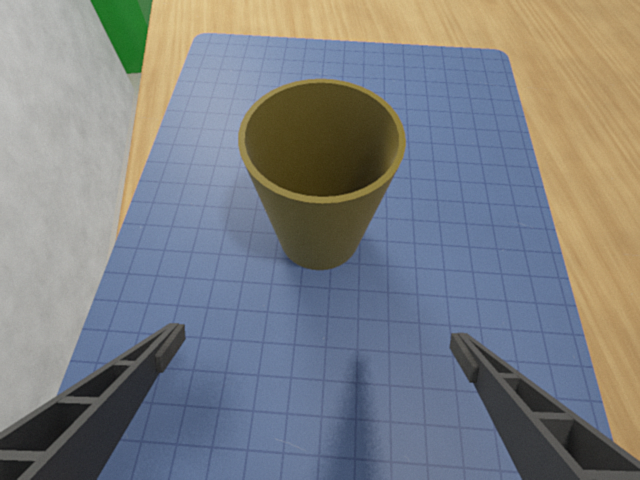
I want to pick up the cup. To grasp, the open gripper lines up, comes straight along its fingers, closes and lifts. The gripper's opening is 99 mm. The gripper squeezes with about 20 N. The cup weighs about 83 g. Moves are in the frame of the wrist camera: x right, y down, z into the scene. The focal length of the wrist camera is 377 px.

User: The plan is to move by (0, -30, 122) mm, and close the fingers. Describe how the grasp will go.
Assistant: It slips out as the fingers close.
